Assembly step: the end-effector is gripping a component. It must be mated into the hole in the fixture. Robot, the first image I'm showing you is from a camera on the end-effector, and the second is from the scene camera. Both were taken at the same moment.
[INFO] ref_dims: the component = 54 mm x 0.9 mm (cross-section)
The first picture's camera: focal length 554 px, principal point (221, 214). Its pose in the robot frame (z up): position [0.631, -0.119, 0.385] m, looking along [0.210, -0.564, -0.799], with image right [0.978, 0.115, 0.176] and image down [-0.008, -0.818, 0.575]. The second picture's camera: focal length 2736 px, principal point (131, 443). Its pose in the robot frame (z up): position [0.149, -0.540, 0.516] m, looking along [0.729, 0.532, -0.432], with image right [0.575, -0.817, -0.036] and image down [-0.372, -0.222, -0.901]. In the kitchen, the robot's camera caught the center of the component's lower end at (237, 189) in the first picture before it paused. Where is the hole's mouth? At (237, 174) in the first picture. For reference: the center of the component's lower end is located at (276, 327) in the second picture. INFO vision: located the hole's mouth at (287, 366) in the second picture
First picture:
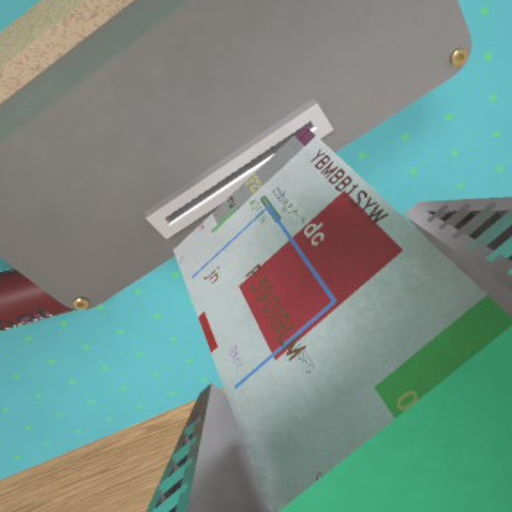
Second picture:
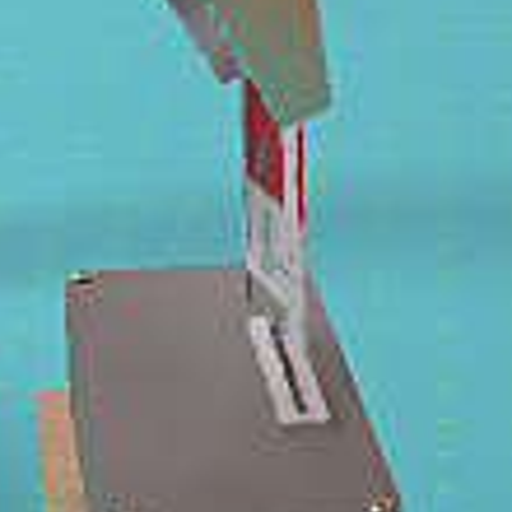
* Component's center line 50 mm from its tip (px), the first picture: (305, 294)
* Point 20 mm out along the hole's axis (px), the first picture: (251, 211)
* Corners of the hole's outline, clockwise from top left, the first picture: (165, 219), (311, 122), (315, 127), (169, 224)
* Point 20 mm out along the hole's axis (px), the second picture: (286, 292)
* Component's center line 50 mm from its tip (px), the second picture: (269, 127)
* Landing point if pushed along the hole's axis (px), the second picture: (277, 369)
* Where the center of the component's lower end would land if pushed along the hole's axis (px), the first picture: (230, 170)
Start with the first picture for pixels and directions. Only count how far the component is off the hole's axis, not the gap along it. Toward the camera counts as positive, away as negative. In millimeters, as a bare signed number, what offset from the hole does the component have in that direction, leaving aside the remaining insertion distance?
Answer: 2.4
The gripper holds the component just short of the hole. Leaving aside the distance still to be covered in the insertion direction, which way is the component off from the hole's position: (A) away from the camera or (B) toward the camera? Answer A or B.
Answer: B
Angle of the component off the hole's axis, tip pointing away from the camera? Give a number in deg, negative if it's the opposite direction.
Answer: 2
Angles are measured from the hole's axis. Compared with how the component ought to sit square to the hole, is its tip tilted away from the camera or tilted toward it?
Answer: Away from the camera
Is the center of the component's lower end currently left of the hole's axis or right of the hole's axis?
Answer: Left
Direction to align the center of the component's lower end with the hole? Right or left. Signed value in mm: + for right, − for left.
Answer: 1.6
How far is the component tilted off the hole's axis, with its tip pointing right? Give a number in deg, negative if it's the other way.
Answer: -7
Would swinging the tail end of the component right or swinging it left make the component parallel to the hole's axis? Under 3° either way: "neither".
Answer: Left
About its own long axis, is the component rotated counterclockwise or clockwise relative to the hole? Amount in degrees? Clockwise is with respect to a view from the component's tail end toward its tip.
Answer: Counterclockwise, 7°
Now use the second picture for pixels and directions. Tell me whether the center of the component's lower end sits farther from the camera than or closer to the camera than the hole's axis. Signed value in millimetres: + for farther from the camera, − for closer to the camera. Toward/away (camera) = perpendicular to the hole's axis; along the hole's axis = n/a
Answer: -1.3
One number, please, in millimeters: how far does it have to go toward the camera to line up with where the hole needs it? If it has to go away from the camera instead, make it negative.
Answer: -1.3 mm
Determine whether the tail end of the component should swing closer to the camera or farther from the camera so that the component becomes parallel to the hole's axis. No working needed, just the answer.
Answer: Closer
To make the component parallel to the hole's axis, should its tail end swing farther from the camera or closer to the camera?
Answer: Closer
